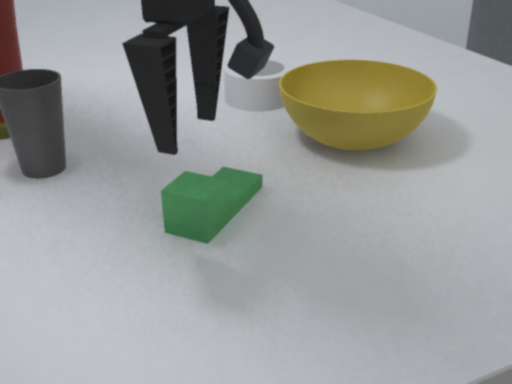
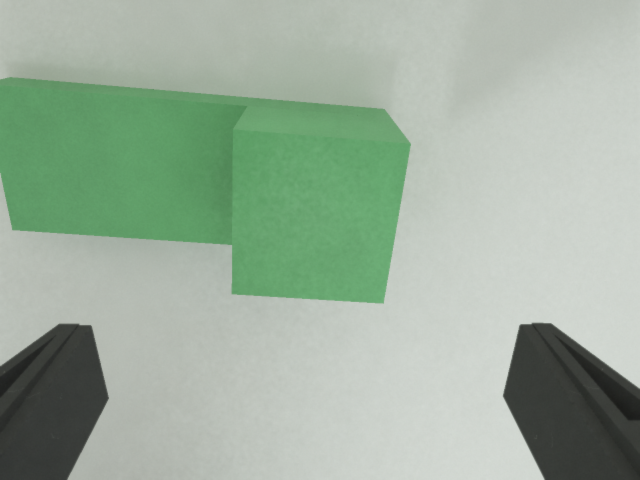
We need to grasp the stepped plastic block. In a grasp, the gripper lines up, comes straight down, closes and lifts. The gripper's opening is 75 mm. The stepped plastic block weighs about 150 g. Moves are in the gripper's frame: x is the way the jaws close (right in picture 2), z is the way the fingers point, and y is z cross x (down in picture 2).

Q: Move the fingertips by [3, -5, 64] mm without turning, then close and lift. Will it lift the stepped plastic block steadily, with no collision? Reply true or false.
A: true

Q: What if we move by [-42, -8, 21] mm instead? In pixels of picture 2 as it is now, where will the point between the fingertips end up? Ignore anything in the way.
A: [112, 265]

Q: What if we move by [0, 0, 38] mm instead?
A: [308, 263]

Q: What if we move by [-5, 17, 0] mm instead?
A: [282, 428]

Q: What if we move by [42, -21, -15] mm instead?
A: [612, 313]
